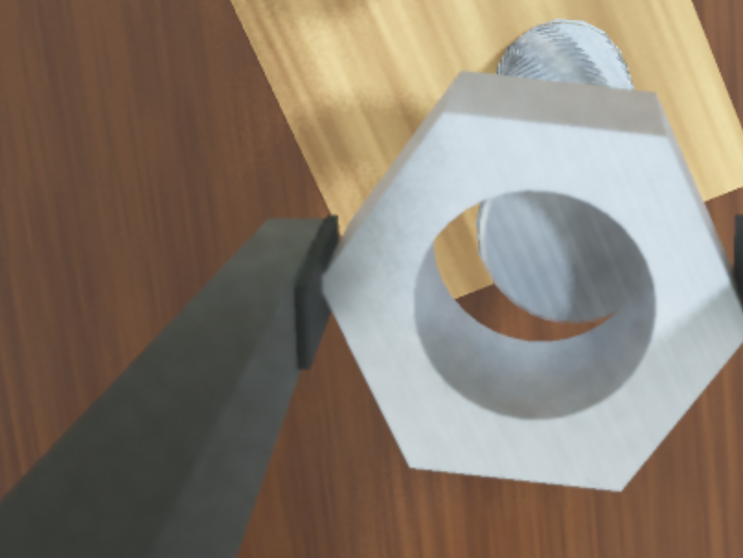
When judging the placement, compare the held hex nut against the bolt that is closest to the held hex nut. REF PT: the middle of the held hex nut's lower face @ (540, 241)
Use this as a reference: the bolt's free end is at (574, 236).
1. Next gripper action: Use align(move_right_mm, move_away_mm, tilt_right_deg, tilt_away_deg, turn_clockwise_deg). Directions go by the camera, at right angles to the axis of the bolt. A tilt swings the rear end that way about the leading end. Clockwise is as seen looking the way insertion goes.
align(3.4, 1.3, 2, 1, 0)
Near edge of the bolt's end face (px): (571, 149)
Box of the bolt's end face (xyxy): [484, 149, 665, 320]
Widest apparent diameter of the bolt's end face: 180 px
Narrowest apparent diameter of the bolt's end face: 170 px
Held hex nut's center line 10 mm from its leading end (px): (537, 278)
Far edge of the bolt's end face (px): (578, 320)
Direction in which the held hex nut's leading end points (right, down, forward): [0.03, -0.20, 0.98]
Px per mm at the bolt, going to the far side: 9.5
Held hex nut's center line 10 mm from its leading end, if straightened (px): (540, 280)
